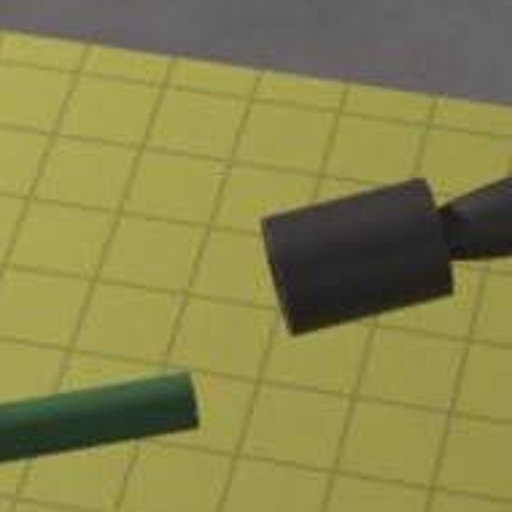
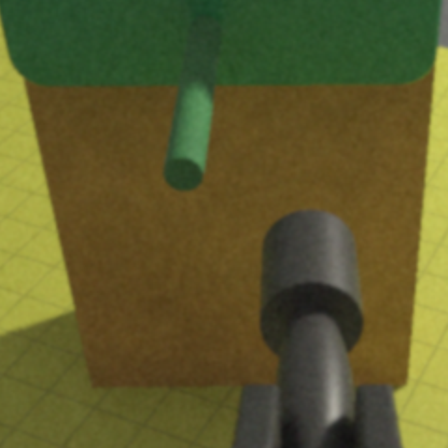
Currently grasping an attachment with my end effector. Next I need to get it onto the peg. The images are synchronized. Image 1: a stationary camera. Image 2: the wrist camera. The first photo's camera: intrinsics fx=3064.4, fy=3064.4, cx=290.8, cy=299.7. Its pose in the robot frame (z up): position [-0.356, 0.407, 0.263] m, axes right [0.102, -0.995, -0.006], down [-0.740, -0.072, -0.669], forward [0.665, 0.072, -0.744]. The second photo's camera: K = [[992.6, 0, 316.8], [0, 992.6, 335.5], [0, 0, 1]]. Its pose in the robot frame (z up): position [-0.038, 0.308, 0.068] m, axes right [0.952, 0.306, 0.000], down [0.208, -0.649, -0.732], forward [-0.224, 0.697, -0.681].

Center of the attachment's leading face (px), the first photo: [275, 277]
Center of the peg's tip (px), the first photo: [193, 400]
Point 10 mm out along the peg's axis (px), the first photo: [270, 386]
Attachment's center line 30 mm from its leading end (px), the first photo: [491, 222]
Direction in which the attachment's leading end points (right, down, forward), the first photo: [-0.97, 0.25, -0.08]
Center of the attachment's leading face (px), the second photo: [308, 249]
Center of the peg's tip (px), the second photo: [183, 174]
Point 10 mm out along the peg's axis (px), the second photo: [178, 206]
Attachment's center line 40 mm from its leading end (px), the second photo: [314, 397]
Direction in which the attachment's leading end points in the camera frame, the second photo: [-0.03, -0.60, 0.80]
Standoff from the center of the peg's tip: 16 mm
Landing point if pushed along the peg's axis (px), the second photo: [308, 198]
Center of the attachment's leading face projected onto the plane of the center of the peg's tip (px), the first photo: [160, 297]
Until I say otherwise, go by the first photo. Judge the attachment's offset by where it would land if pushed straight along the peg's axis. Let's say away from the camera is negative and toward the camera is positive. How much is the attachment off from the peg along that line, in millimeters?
-19 mm
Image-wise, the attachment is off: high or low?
High
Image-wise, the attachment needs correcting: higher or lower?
Lower
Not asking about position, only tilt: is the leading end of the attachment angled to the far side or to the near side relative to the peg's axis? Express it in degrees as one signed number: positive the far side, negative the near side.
4
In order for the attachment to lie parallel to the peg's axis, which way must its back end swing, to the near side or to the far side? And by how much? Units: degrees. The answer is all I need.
Far side, 4 degrees
